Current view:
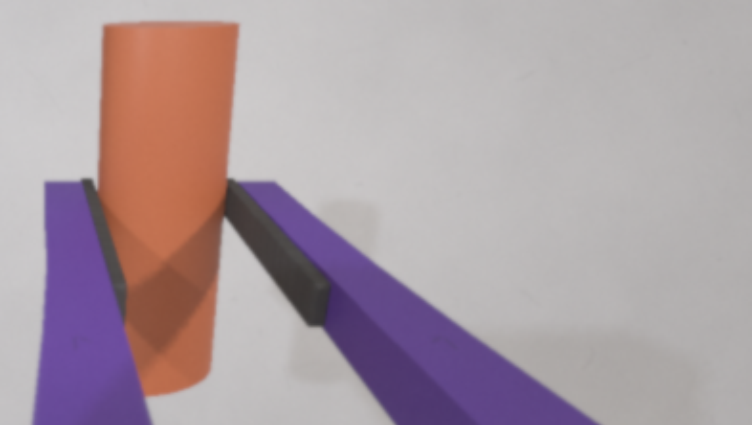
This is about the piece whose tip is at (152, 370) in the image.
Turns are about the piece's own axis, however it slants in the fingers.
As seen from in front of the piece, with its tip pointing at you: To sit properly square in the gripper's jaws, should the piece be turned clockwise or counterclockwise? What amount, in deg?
18° counterclockwise
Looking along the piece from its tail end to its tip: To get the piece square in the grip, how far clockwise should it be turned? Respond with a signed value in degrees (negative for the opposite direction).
18
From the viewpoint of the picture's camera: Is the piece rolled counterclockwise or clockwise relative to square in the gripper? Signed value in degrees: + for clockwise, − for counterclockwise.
-18
